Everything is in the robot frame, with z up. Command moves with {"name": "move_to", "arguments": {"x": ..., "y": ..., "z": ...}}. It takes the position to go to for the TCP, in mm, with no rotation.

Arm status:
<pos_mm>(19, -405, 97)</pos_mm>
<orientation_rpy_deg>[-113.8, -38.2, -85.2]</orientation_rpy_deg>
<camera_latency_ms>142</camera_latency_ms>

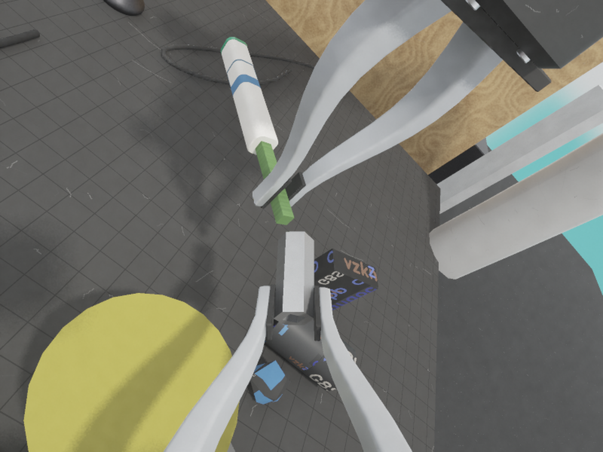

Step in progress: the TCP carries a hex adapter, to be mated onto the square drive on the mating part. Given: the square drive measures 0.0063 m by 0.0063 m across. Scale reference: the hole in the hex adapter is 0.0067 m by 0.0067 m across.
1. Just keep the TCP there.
{"name": "move_to", "arguments": {"x": 19, "y": -405, "z": 97}}
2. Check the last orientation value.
[-113.8, -38.2, -85.2]
